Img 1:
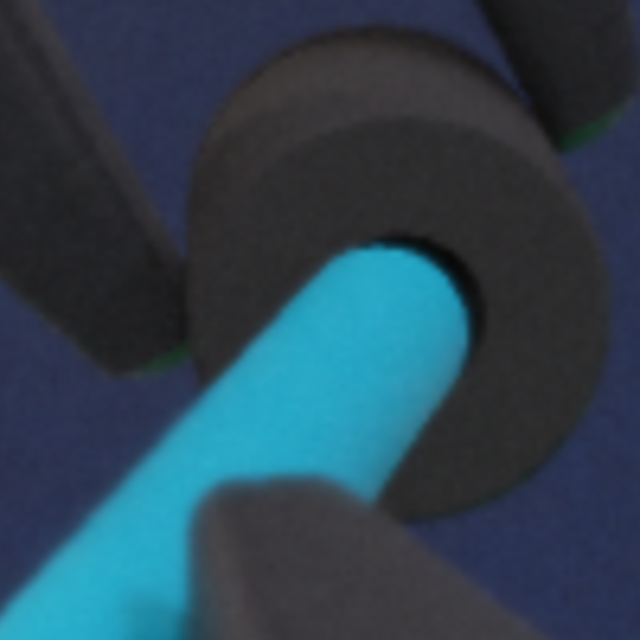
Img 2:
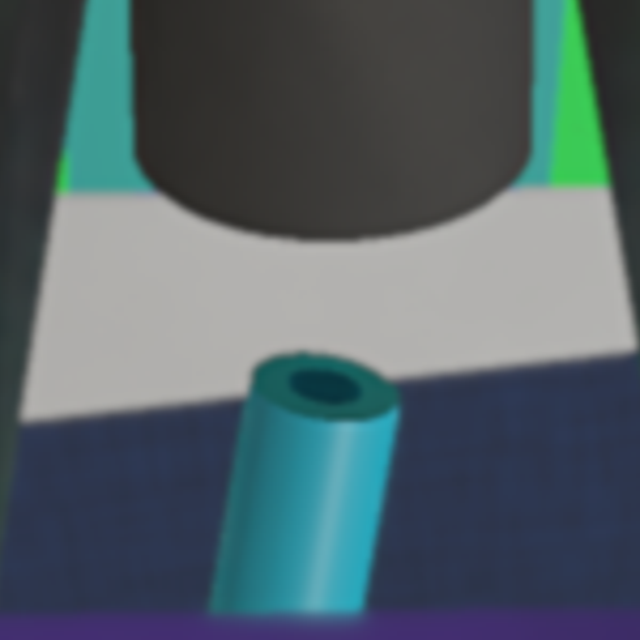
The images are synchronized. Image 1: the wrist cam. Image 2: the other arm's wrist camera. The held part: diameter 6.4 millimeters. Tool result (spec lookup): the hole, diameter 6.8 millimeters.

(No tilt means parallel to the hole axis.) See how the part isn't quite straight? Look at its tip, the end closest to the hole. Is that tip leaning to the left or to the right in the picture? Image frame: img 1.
Right
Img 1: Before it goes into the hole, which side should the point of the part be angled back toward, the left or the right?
It should be angled back toward the left.
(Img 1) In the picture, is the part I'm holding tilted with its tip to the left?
No
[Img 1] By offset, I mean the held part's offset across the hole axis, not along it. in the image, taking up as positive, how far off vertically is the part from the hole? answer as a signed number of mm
+1.4 mm
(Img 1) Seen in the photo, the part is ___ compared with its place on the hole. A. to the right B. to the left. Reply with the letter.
B
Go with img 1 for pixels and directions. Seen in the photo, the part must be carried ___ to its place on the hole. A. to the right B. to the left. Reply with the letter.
A
